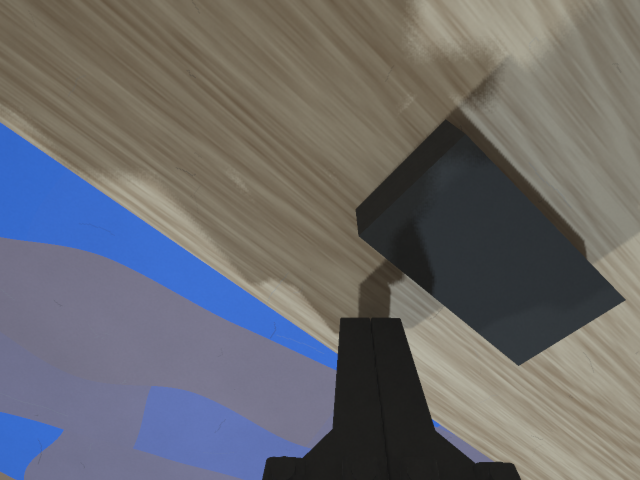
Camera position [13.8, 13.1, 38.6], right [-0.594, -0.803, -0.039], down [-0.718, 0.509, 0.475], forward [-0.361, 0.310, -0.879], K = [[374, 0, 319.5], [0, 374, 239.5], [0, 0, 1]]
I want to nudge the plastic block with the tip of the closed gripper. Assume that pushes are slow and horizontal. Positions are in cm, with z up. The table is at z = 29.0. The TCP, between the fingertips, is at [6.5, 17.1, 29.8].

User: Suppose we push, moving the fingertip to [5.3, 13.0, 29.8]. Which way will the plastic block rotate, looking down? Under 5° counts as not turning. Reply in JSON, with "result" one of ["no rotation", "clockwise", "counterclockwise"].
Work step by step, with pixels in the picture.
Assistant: The push goes from [369, 339] to [510, 305].
In the picture, it goes mostly right.
The center of mass is at [485, 252].
The push's line passes below the center of mass.
Pushing right, below the center of mass, turns it counterclockwise.
Answer: {"result": "counterclockwise"}
